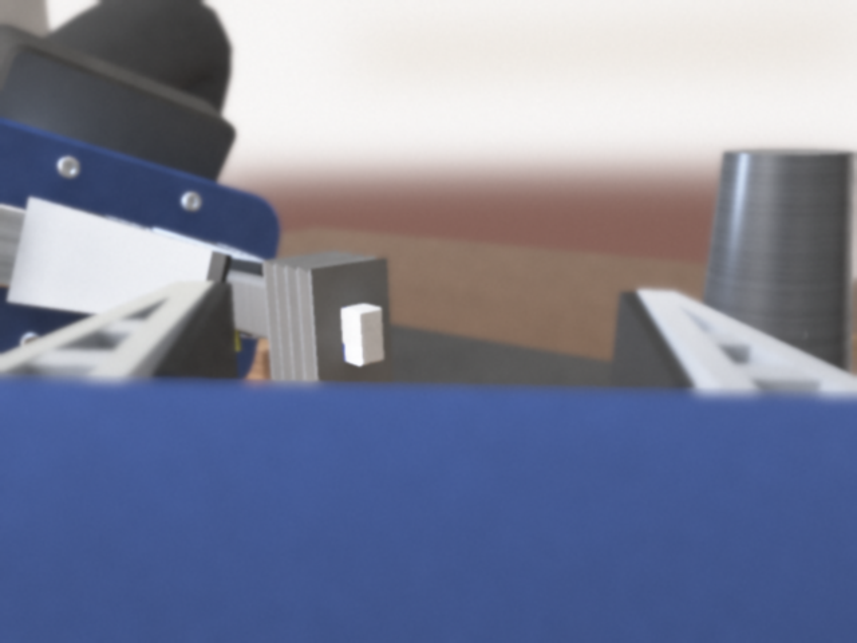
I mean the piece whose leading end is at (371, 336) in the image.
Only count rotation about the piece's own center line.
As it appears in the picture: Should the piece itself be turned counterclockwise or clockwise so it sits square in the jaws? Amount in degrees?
19.1° clockwise
